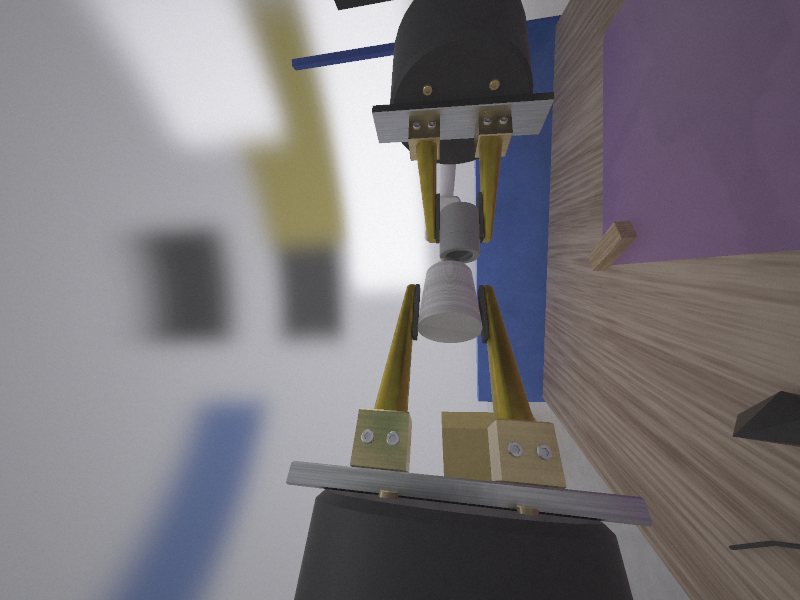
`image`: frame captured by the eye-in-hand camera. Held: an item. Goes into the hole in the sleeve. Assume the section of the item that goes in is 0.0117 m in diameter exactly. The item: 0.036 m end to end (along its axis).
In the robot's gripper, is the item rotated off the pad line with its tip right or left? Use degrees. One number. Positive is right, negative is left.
0.0
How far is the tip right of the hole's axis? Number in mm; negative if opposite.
-5.3
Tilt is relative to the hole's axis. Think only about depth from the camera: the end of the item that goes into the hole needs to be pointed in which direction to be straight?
Toward the camera
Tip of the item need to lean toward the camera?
Yes
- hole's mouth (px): (459, 256)
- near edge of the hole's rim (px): (459, 250)
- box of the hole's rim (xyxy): [446, 250, 473, 261]
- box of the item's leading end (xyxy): [437, 257, 460, 271]
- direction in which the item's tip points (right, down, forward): [0.09, -0.83, 0.55]
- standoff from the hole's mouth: 3.6 mm
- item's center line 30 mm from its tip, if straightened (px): (448, 325)
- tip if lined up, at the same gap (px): (459, 263)
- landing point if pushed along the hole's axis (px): (448, 258)
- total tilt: 18.4 degrees
